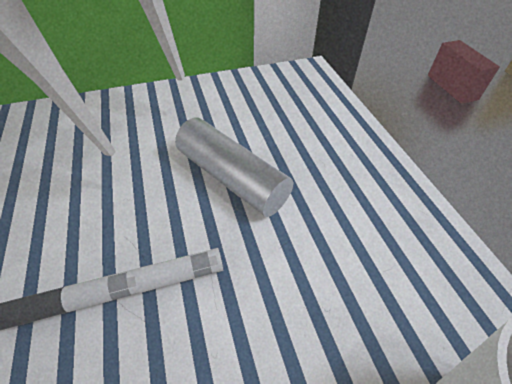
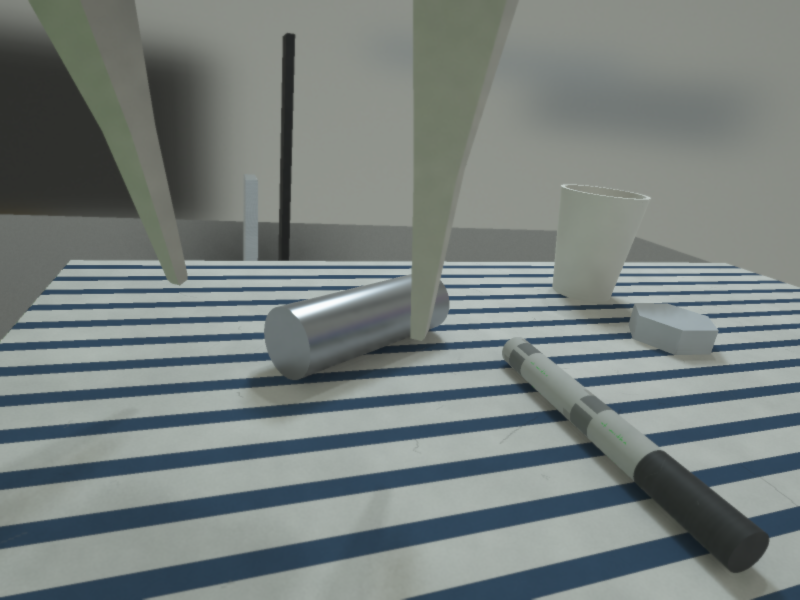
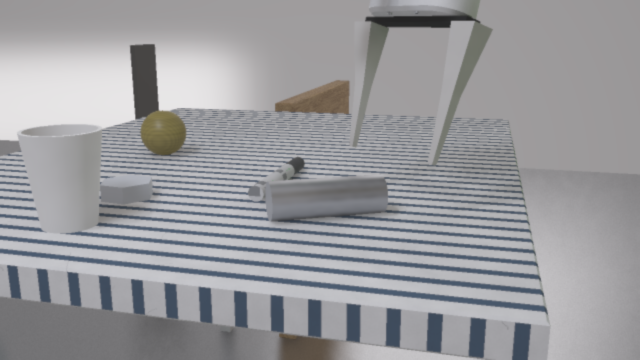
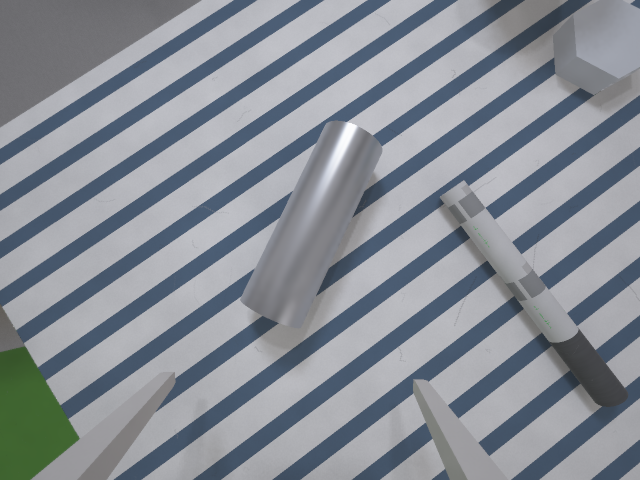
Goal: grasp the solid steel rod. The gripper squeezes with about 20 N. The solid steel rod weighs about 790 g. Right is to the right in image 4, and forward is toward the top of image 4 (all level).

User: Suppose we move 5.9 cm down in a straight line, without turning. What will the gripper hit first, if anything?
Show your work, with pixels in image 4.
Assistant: Path of the gripper's tip: (293, 381) to (302, 348)
Height above the table: 4.8 cm to -1.1 cm
After 4.7 cm, a finger hits the table at (396, 360).
Answer: The table
